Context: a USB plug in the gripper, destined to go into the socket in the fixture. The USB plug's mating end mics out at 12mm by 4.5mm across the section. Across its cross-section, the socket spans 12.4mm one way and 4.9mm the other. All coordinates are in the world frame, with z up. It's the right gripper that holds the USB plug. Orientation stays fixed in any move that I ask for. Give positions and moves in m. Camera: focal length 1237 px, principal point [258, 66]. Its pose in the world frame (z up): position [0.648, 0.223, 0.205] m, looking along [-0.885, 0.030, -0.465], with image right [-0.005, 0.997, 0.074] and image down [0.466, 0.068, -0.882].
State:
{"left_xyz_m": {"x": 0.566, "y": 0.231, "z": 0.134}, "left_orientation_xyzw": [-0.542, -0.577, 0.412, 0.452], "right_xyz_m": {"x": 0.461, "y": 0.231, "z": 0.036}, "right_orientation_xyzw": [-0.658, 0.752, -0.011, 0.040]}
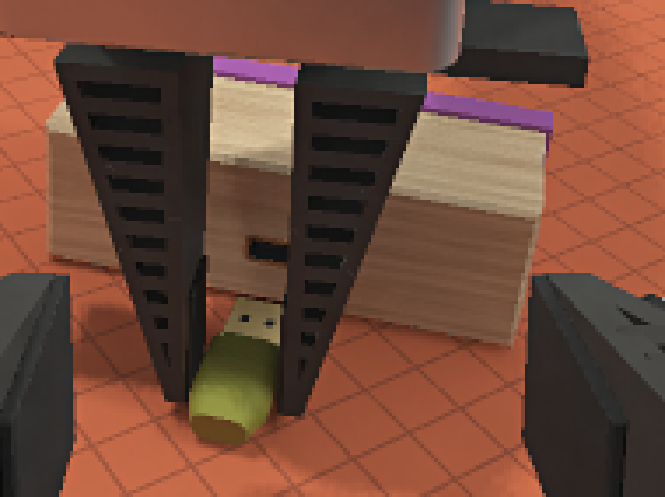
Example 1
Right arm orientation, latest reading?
[-0.658, 0.752, -0.011, 0.040]
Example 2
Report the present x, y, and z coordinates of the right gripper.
{"x": 0.461, "y": 0.231, "z": 0.036}
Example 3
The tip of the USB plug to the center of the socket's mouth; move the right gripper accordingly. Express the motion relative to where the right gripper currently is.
{"x": -0.013, "y": 0.002, "z": 0.005}
